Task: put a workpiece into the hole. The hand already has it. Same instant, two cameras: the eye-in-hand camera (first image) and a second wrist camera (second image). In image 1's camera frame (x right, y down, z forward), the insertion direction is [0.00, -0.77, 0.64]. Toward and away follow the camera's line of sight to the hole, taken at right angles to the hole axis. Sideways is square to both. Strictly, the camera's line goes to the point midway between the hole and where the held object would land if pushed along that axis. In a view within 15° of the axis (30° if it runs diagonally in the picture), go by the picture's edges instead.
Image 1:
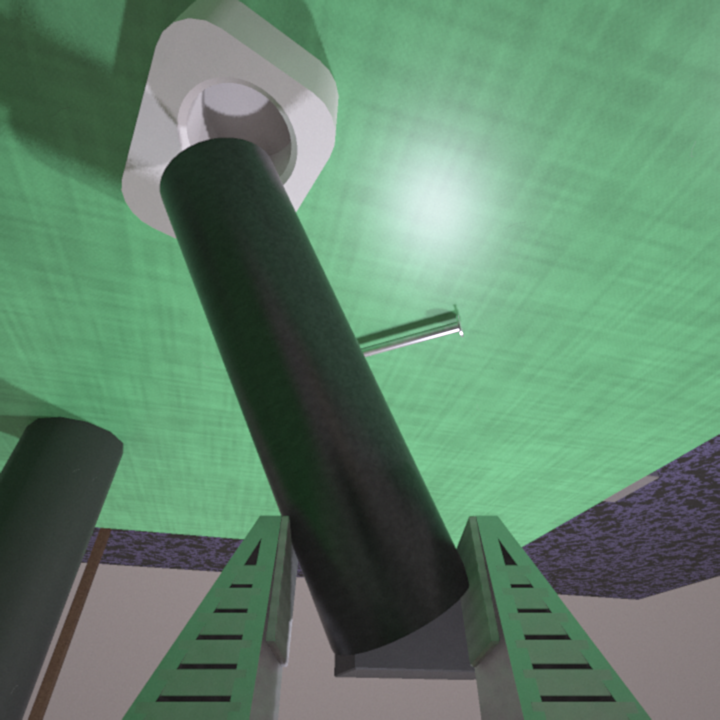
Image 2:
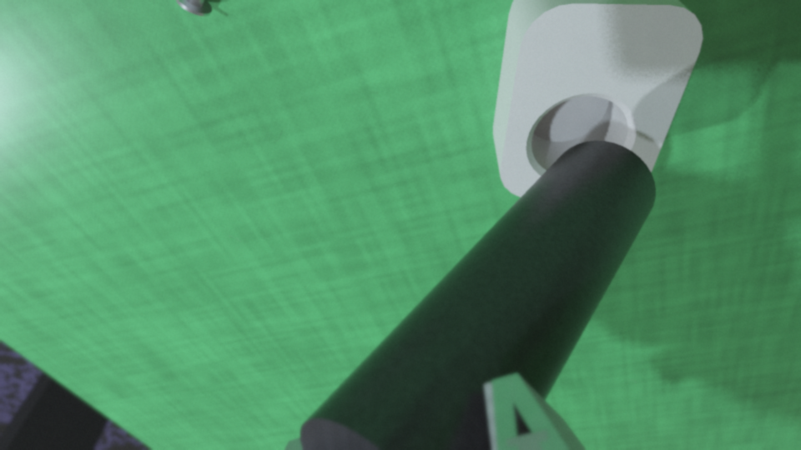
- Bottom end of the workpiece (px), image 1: (220, 185)
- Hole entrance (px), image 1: (238, 143)
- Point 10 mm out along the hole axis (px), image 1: (232, 160)
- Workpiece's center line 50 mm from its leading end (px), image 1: (294, 360)
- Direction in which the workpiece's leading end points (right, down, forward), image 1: [-0.41, -0.87, 0.26]
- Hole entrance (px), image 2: (580, 142)
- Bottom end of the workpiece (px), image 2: (600, 188)
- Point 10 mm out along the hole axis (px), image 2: (587, 159)
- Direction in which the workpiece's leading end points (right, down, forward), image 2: [0.58, -0.48, 0.66]
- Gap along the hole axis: 24 mm
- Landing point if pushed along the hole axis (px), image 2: (581, 142)
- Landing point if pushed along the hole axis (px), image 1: (237, 142)

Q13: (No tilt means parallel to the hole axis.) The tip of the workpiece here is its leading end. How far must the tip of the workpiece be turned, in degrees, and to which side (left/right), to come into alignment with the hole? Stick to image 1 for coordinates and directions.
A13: 33 degrees, right

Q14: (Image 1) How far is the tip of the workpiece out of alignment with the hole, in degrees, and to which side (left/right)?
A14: 33 degrees, left

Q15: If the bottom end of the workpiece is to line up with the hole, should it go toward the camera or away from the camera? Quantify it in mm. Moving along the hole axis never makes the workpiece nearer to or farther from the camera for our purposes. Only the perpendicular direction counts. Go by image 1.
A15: 0 mm

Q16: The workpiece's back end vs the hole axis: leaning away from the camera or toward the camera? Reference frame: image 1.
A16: Away

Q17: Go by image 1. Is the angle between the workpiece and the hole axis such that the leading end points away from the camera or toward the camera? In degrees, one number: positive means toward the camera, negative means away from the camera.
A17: 6

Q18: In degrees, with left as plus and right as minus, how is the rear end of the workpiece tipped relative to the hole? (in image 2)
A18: +26°

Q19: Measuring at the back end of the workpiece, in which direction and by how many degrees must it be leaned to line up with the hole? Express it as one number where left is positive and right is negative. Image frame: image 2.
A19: -26°
